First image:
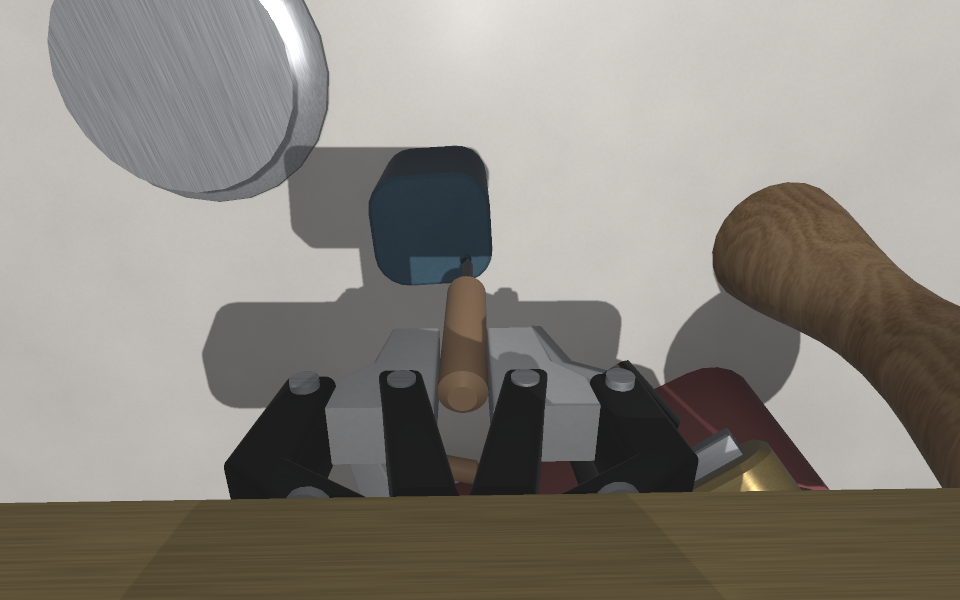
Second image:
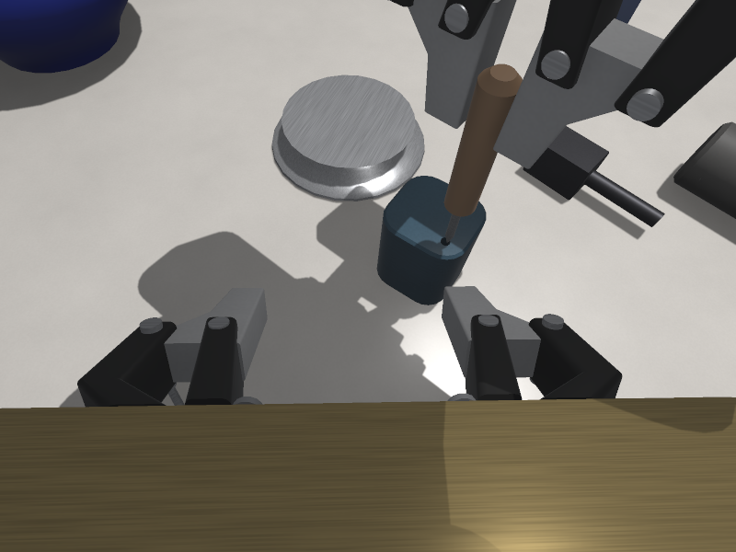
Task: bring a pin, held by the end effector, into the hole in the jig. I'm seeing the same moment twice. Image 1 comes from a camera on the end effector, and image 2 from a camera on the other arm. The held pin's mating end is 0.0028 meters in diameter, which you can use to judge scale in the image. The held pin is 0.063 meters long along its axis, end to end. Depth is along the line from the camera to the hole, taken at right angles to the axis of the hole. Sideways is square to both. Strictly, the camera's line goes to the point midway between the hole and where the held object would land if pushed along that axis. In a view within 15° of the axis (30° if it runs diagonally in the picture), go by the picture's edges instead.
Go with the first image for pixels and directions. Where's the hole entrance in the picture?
(465, 259)
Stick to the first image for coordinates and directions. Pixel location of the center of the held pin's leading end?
(467, 259)
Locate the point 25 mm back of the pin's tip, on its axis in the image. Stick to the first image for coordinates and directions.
(466, 301)
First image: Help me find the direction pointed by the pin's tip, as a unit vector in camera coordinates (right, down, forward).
[-0.01, -0.47, 0.88]
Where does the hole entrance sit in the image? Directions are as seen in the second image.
(445, 241)
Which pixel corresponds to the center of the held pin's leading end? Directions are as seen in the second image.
(447, 242)
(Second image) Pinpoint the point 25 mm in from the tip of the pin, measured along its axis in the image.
(463, 194)
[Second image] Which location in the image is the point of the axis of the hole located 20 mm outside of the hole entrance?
(459, 203)
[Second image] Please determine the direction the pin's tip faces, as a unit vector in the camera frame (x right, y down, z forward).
[0.00, 0.47, 0.88]
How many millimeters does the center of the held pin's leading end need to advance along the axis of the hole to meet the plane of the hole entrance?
0.2 mm
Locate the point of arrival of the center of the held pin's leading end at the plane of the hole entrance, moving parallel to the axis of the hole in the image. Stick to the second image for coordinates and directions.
(447, 242)
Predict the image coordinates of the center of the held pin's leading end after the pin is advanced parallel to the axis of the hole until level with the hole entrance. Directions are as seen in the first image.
(467, 259)
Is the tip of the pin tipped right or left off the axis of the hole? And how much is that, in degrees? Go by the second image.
1.4° right
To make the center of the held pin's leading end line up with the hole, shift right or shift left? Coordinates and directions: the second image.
left
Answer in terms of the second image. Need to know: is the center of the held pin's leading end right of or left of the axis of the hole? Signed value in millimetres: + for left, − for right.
-0.7
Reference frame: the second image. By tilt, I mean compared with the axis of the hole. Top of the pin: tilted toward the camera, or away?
Toward
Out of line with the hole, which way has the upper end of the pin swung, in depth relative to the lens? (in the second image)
Toward the lens
